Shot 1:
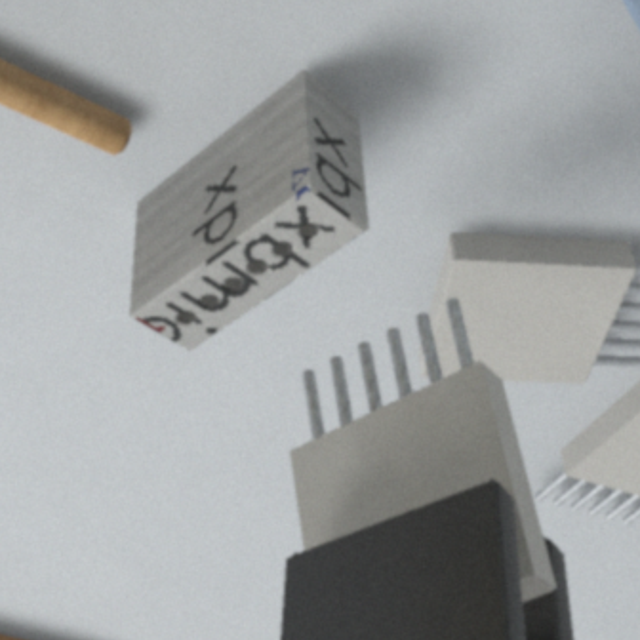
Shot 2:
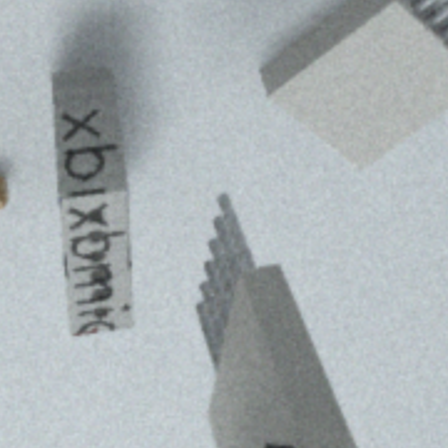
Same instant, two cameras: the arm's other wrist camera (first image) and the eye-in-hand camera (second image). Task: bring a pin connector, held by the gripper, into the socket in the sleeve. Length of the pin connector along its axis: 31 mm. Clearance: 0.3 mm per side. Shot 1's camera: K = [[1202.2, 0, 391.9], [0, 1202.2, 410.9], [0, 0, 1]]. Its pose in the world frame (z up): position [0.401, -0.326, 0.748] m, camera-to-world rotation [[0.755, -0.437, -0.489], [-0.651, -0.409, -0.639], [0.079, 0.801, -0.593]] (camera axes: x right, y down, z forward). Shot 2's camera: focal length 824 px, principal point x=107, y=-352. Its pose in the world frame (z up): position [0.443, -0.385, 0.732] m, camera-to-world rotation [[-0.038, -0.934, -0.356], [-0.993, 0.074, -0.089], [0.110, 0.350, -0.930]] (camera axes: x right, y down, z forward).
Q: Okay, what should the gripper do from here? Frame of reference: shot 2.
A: Tilt the pin connector's rear end 7 deg to the left, pivoting on its tip. Roll it 9 deg anticlockwise, as seen from its rear end. Shift the pin connector 13 mm to the left and 5 mm further from the camera. Then guide it straight in.
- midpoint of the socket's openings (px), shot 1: x=245, y=276
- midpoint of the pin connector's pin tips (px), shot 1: x=378, y=338
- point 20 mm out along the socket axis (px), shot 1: x=247, y=441
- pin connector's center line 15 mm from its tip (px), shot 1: x=403, y=465
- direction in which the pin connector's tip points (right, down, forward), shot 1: [-0.17, -0.84, 0.51]
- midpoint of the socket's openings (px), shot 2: x=98, y=266
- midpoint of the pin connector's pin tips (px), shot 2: x=211, y=253
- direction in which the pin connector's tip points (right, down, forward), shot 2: [-0.23, -0.33, 0.92]
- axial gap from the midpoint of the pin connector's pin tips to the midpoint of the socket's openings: 4 mm
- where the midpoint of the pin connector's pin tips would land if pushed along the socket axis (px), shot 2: x=203, y=219
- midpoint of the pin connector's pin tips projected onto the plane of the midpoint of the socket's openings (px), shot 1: x=375, y=309
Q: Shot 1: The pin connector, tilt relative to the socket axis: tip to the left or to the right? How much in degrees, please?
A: left, 5 deg
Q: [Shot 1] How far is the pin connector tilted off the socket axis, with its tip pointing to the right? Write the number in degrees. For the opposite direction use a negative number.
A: -5
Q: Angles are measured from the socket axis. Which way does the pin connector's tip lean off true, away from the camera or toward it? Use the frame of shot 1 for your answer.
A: Toward
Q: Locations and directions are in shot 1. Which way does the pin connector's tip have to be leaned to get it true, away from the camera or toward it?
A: Away
